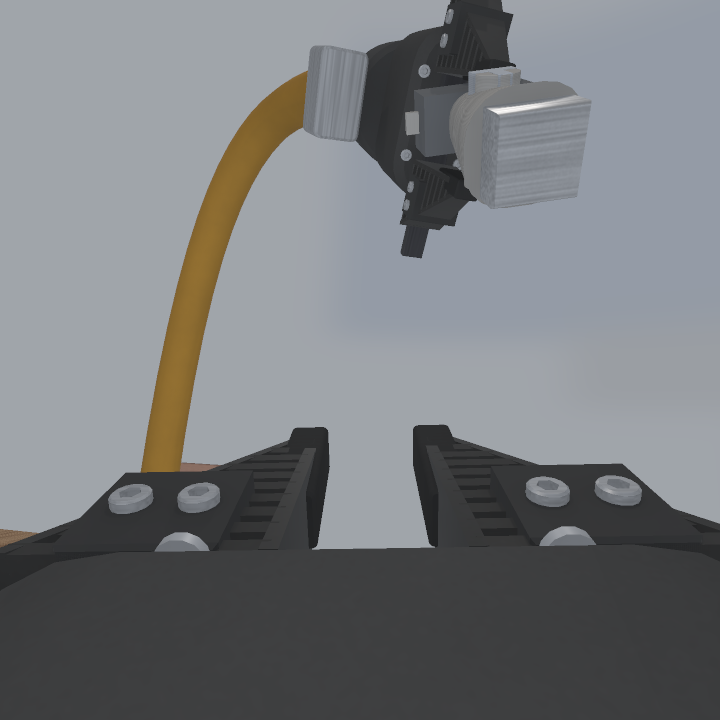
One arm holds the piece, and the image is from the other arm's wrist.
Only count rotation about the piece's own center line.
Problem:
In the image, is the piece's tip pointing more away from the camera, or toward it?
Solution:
toward
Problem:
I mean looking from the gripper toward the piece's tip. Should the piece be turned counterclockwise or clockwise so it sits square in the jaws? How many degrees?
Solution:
counterclockwise, 17°
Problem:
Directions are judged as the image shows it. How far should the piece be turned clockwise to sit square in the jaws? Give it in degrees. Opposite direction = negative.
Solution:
+17
